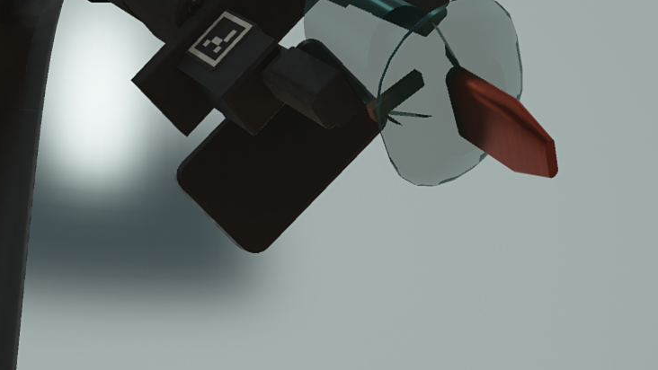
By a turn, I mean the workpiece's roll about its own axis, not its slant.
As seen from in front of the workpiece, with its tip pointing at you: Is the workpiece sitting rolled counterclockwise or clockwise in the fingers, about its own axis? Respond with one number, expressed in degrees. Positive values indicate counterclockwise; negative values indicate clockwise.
-10
